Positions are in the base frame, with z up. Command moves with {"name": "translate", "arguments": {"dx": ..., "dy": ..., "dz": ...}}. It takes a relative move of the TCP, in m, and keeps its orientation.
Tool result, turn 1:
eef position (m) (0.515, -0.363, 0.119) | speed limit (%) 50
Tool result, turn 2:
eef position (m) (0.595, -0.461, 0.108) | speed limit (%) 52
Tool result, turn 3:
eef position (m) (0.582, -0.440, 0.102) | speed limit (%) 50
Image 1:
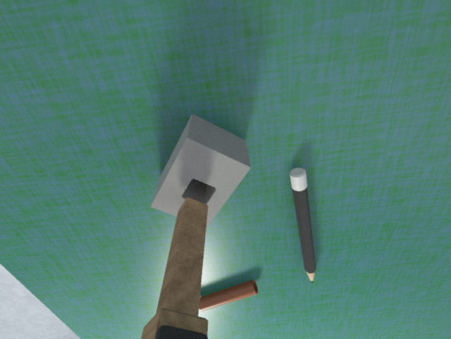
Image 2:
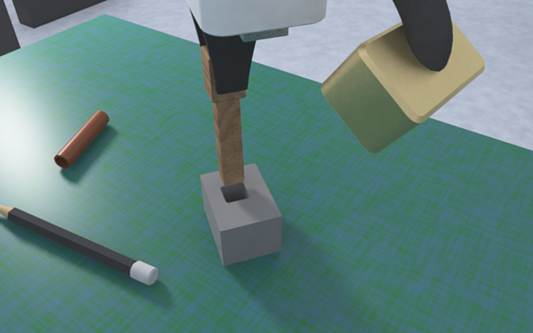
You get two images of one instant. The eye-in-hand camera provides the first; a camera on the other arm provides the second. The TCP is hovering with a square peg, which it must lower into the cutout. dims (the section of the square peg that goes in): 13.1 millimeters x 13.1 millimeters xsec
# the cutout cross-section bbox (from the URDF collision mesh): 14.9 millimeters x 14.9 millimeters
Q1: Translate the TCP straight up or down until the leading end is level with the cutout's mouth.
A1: {"name": "translate", "arguments": {"dx": 0.000, "dy": 0.000, "dz": -0.007}}
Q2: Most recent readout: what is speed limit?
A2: 50%
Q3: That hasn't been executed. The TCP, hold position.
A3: {"name": "translate", "arguments": {"dx": 0.000, "dy": 0.000, "dz": 0.000}}
